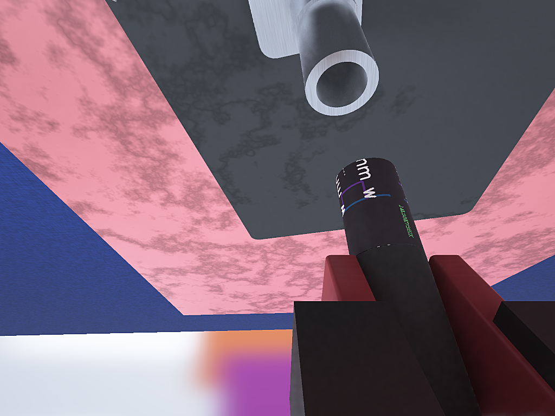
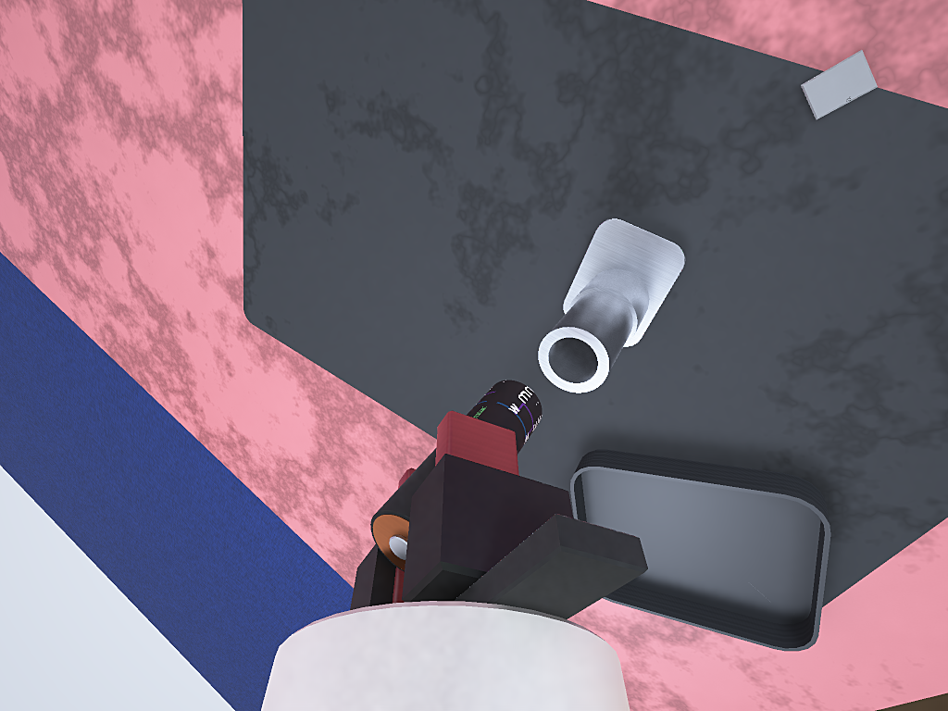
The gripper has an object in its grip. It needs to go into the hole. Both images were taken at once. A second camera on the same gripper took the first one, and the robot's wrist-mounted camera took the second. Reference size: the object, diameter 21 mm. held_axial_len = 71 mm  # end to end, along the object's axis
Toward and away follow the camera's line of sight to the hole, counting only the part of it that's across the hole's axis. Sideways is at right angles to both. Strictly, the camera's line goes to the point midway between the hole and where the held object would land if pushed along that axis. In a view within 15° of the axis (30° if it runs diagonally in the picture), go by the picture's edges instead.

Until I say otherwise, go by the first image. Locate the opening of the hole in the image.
[341, 86]

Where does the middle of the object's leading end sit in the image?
[364, 177]

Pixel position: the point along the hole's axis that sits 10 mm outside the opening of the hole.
[345, 100]

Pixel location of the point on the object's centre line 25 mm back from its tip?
[381, 238]

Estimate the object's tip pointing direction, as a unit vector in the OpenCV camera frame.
[-0.02, -0.83, 0.55]

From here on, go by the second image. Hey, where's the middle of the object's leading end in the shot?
[514, 405]

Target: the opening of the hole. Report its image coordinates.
[572, 360]

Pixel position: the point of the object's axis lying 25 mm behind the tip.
[484, 444]

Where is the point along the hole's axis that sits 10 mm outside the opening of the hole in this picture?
[565, 371]

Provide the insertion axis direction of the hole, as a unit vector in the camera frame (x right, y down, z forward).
[0.48, -0.41, 0.78]

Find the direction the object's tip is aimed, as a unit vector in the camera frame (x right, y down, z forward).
[0.48, -0.41, 0.78]

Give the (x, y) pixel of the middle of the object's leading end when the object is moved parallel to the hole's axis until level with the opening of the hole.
[555, 354]

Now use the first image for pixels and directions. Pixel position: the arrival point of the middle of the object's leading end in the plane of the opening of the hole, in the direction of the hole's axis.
[344, 100]

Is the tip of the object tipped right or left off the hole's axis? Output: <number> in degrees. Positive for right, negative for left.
0

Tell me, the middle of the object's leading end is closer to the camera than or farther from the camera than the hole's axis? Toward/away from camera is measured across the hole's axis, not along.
farther

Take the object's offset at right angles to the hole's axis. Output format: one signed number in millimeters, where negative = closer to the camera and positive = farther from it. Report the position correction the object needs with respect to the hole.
-7.8
